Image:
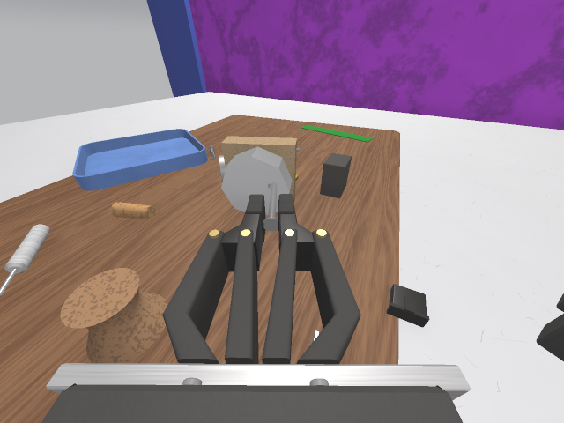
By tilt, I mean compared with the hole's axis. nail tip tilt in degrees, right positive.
-6.9
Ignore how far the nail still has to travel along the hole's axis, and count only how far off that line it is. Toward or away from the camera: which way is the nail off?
Toward the camera
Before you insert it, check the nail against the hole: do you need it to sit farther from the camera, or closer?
Farther
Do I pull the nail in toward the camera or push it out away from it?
Push it out away from the camera, 7.9 mm.
